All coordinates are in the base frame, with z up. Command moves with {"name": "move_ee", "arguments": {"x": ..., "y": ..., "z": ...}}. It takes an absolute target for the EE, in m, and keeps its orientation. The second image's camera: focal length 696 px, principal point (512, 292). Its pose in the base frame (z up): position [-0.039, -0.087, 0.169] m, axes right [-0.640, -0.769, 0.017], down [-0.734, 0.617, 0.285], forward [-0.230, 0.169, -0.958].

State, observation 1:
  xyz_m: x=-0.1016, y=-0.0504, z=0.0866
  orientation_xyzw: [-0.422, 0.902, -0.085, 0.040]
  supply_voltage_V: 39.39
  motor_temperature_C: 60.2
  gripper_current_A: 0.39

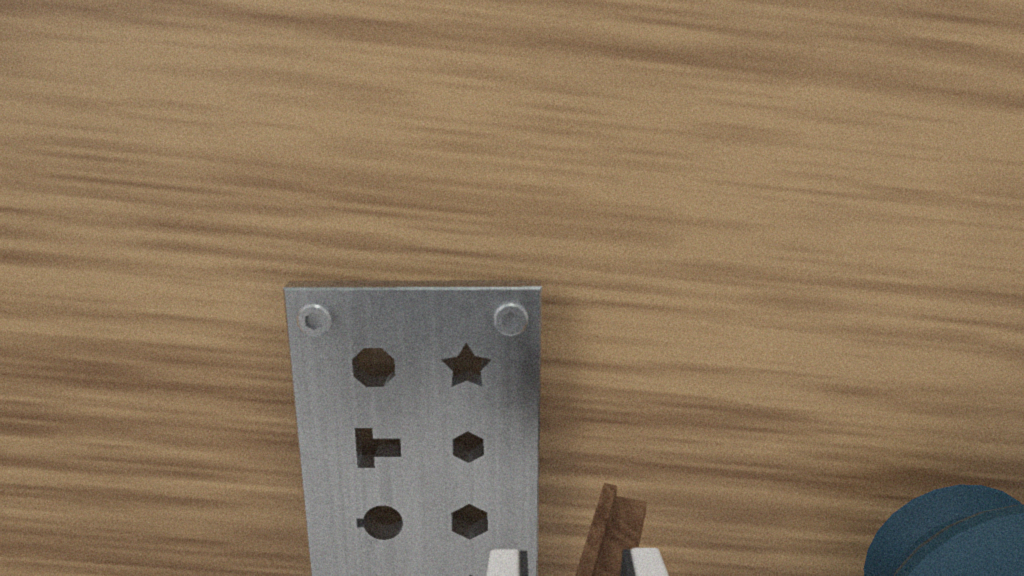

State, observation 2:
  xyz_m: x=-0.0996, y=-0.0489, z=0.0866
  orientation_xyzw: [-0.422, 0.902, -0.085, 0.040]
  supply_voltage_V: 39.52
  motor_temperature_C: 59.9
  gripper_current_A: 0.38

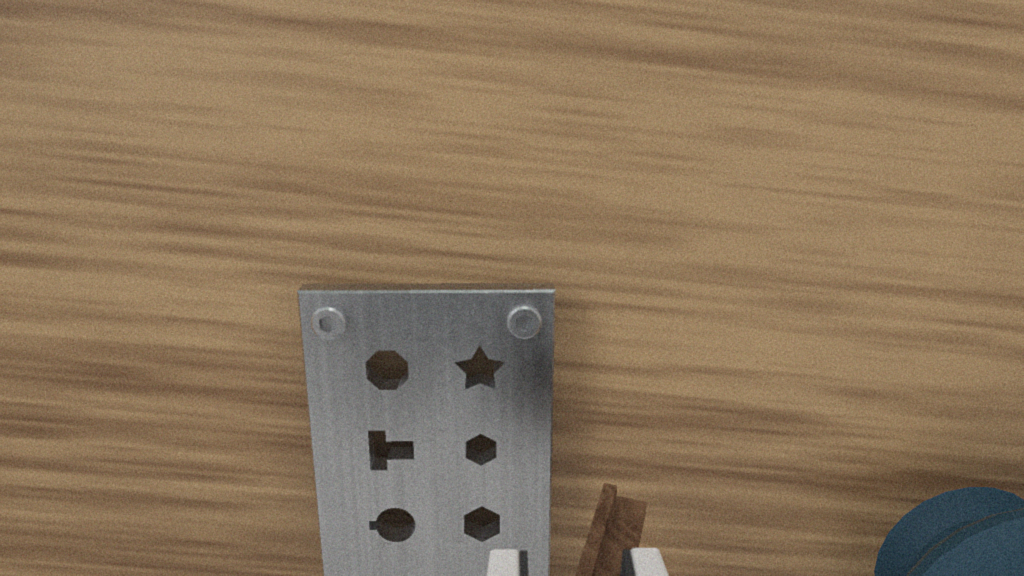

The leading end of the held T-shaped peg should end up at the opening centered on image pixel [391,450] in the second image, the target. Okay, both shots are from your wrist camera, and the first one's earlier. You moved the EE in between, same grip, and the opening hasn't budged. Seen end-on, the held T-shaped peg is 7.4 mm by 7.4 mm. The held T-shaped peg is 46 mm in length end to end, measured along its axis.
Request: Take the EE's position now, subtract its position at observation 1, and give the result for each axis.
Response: x=0.0020, y=0.0015, z=0.0000
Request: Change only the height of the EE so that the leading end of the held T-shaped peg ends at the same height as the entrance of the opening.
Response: {"name": "move_ee", "arguments": {"x": -0.0996, "y": -0.0489, "z": 0.0733}}
